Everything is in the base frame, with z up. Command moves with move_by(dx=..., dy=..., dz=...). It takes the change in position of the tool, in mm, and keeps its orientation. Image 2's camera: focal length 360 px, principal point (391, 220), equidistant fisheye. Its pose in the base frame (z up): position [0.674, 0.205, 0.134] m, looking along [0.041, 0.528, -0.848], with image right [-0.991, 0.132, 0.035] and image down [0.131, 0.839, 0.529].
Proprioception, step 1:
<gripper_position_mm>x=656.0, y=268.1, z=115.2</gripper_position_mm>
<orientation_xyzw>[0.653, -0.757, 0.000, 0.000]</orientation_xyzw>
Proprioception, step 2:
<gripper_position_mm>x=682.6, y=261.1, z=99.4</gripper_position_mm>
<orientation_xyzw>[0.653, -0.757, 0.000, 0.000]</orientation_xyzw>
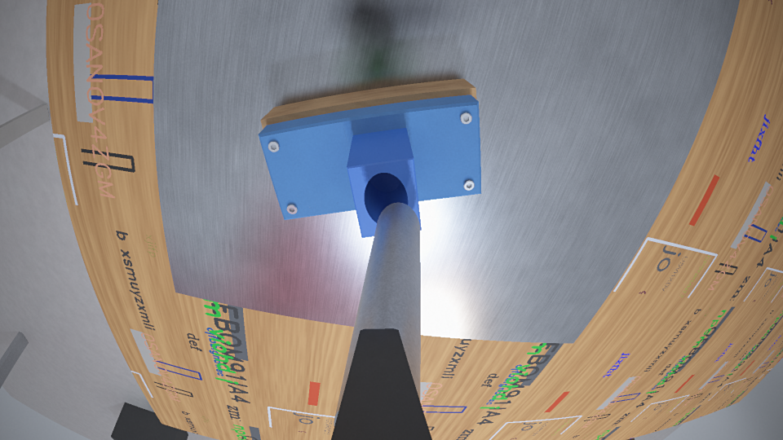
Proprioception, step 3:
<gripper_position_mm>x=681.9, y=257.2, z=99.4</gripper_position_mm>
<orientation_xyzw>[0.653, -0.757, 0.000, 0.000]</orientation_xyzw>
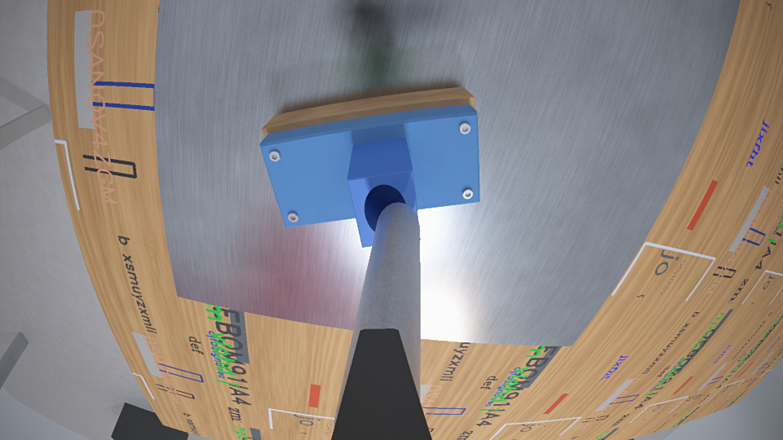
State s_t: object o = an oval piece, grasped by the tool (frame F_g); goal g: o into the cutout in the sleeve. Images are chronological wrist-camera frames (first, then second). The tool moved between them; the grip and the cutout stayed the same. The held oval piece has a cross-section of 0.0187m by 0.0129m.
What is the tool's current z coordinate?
99.4 mm
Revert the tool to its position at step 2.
move_by(dx=0.7, dy=3.9, dz=0.0)
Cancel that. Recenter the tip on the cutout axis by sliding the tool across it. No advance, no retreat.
move_by(dx=3.2, dy=-2.2, dz=0.0)
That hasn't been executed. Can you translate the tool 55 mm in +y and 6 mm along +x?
move_by(dx=6.0, dy=55.0, dz=0.0)
